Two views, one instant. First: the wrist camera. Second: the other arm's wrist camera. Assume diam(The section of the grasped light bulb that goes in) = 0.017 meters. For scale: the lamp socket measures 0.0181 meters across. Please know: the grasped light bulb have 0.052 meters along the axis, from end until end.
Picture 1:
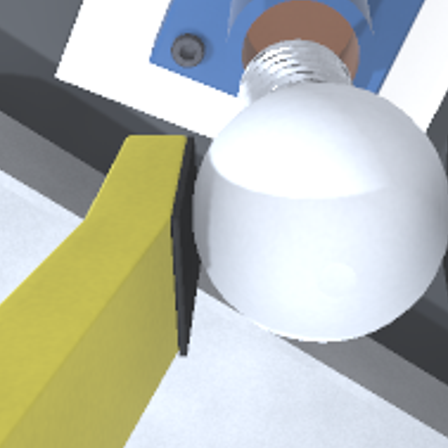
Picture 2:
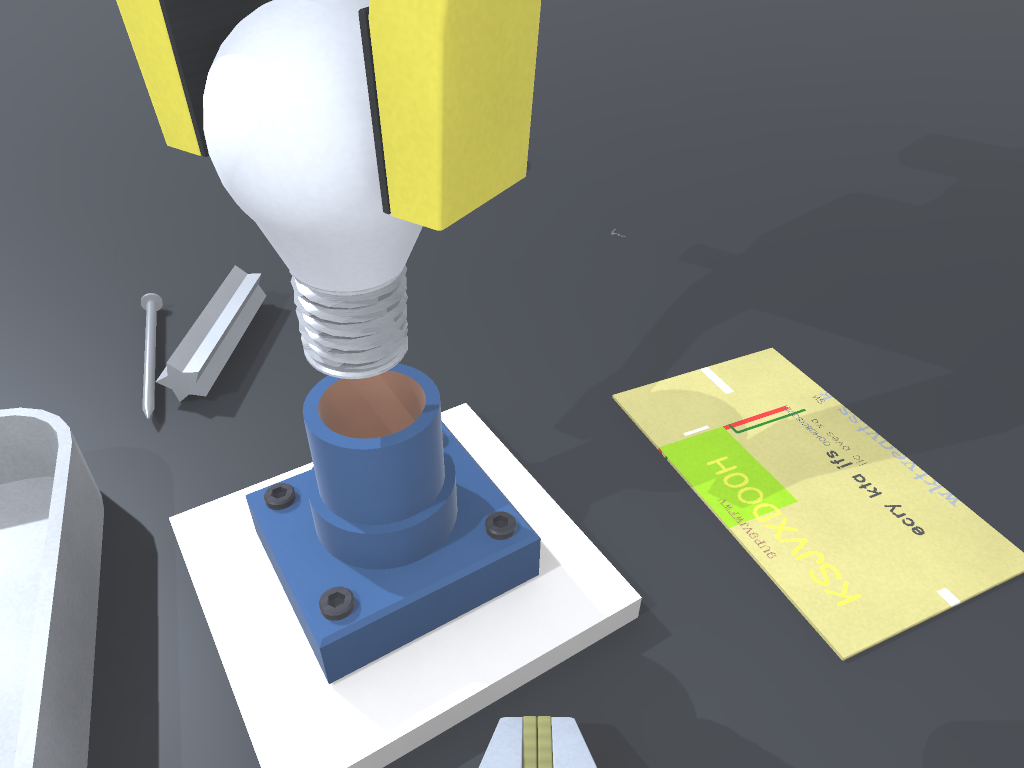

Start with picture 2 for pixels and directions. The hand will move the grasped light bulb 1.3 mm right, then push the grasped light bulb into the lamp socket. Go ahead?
Not yet. Swing the grasped light bulb's back end 5 degrees farther from the camera, pivoting on its leading end. Then make that move, and guide it straight in.
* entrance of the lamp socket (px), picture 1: [300, 56]
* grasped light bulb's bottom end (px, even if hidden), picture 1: [294, 90]
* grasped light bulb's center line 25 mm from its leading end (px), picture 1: [312, 169]
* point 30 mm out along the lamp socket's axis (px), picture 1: [303, 136]
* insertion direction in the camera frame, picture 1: [-0.01, -0.46, 0.89]
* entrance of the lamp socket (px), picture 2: [372, 402]
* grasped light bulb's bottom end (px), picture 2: [356, 346]
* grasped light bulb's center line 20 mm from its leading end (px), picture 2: [346, 239]
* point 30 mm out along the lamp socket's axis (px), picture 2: [351, 244]
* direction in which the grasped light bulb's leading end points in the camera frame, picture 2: [-0.06, 0.73, 0.68]
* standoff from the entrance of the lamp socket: 11.8 mm
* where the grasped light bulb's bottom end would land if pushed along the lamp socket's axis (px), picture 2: [364, 403]
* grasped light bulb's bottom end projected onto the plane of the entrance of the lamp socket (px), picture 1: [294, 61]
